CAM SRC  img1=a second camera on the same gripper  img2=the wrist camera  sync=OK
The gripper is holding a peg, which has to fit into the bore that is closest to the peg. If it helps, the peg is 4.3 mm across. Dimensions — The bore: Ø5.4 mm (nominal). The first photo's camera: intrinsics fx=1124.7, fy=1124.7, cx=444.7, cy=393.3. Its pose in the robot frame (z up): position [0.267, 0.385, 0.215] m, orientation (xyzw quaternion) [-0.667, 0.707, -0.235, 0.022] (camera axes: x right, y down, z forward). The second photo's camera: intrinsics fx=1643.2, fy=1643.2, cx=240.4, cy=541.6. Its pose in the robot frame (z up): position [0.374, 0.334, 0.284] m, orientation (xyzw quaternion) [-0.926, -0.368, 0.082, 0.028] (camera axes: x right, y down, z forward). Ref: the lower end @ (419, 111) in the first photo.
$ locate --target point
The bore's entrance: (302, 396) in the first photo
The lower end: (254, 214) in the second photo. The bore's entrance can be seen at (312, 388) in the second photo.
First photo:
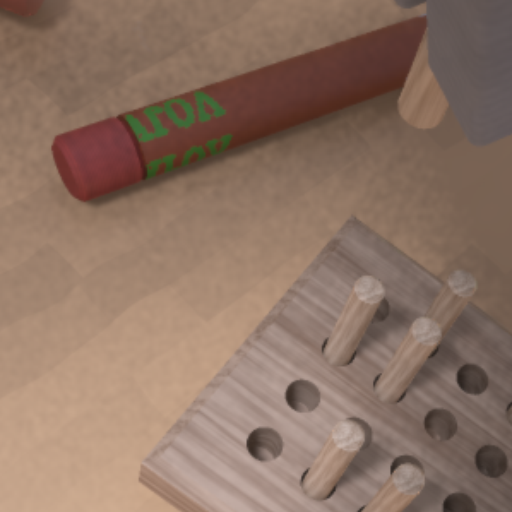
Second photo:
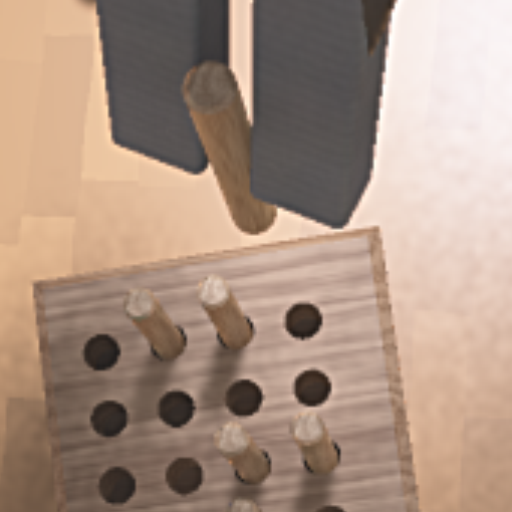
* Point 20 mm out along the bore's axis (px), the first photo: (328, 342)
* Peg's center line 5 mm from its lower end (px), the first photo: (433, 78)
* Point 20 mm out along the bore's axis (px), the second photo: (298, 356)
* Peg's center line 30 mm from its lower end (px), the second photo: (210, 88)
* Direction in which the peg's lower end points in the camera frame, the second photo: [0.12, 0.13, 0.98]
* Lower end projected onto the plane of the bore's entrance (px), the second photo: (319, 376)
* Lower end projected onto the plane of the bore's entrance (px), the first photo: (290, 398)
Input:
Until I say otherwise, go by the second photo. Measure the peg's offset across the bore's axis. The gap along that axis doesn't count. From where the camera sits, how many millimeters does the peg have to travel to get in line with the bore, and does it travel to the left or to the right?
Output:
1.0 mm, to the left
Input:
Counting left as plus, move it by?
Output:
1.0 mm
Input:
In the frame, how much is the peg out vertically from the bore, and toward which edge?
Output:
1.6 mm, toward the top edge
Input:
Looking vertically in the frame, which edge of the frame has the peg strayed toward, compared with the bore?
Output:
The top edge
